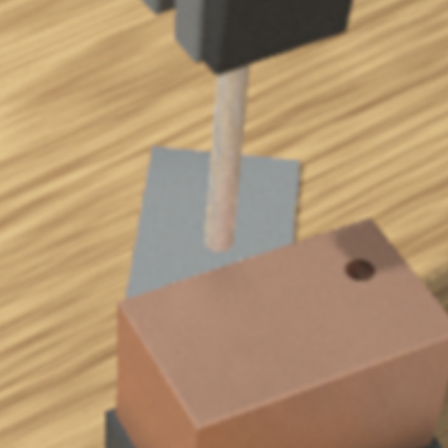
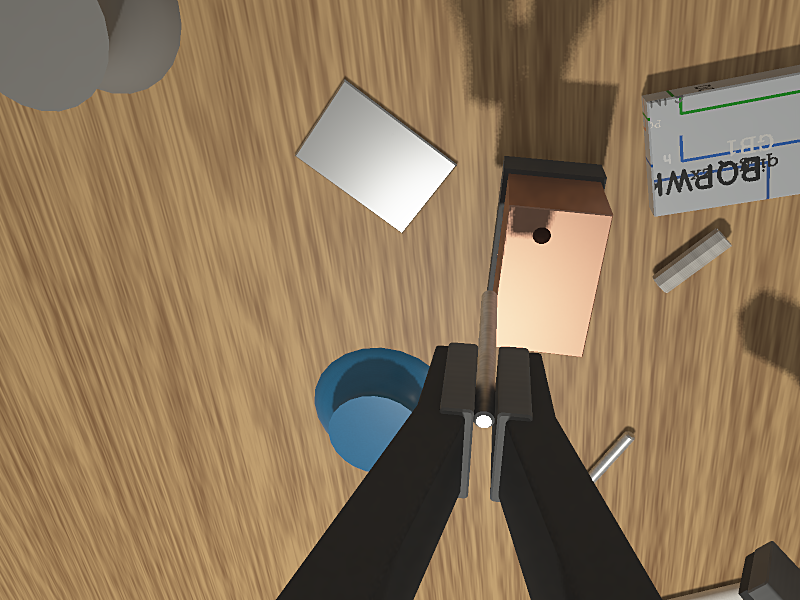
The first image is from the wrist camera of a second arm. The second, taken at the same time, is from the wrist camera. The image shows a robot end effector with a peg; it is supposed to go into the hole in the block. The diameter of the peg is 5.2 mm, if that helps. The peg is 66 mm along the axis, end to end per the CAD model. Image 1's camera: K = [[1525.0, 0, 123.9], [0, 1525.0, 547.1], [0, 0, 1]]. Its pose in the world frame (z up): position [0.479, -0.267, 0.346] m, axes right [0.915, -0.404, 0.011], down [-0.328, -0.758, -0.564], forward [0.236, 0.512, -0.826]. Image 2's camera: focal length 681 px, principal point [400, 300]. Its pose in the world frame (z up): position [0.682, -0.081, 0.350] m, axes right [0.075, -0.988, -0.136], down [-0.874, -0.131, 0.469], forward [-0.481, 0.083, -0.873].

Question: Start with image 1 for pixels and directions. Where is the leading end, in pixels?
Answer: [218, 244]
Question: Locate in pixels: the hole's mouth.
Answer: [359, 270]
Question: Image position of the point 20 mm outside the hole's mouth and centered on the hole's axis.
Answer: [376, 186]
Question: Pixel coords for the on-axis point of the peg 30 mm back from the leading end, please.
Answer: [230, 111]
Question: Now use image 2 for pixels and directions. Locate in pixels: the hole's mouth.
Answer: [541, 235]
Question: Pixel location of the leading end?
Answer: [489, 296]
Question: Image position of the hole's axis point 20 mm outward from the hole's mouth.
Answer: [544, 262]
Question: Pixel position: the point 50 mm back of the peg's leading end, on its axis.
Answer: [485, 383]
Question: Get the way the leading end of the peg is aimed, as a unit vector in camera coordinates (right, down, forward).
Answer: [0.14, -0.47, 0.87]
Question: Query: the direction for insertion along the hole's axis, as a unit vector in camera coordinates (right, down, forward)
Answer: [0.14, -0.47, 0.87]
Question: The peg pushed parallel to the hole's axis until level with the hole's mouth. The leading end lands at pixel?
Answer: [489, 292]
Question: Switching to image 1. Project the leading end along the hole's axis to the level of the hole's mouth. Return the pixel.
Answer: [217, 256]
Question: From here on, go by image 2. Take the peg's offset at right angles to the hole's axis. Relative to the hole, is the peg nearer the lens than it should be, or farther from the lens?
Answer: Farther
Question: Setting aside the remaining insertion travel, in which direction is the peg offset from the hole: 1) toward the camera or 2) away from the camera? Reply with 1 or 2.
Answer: 2
